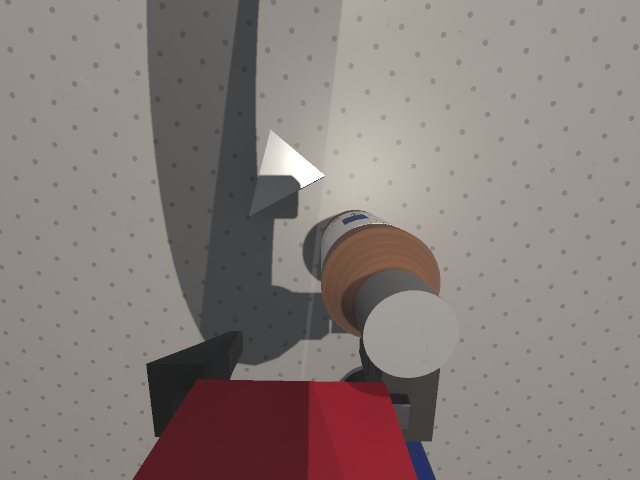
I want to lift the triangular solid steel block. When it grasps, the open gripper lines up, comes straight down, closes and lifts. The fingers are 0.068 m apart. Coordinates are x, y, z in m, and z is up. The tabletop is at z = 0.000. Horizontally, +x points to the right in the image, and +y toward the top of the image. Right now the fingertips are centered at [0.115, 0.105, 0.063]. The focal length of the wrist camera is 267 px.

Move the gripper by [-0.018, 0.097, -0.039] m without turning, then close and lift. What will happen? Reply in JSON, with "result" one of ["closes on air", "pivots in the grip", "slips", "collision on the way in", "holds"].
{"result": "closes on air"}
